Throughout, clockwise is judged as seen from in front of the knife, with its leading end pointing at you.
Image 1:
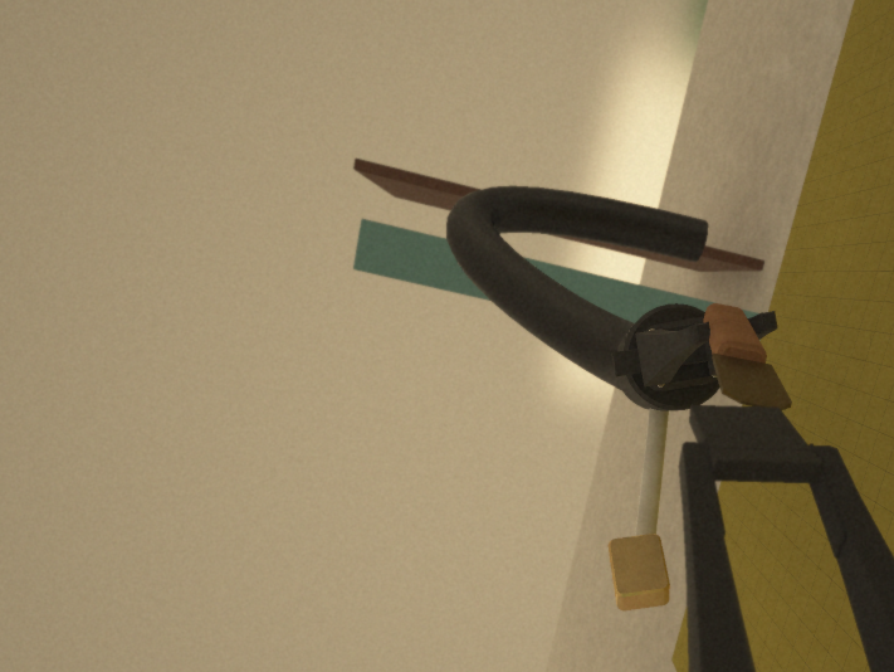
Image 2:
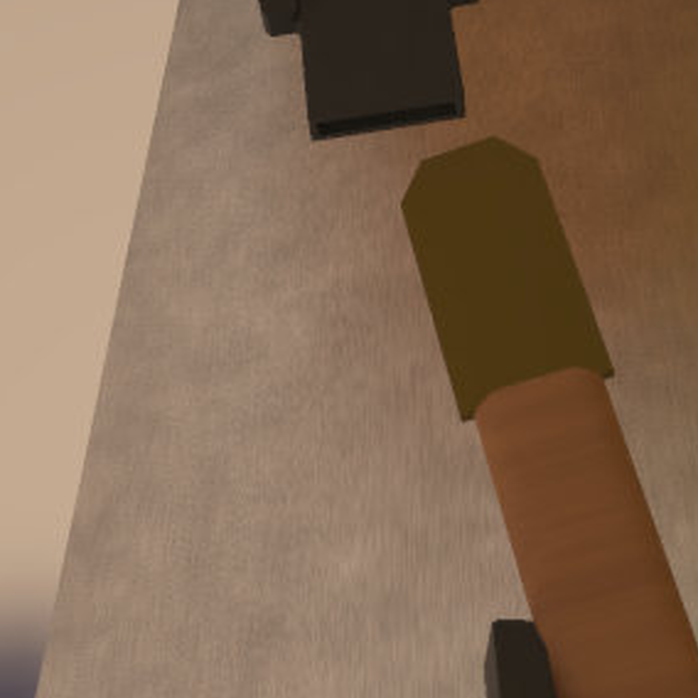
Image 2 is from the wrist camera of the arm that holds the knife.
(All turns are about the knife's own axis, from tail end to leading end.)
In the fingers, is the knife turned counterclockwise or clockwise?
clockwise
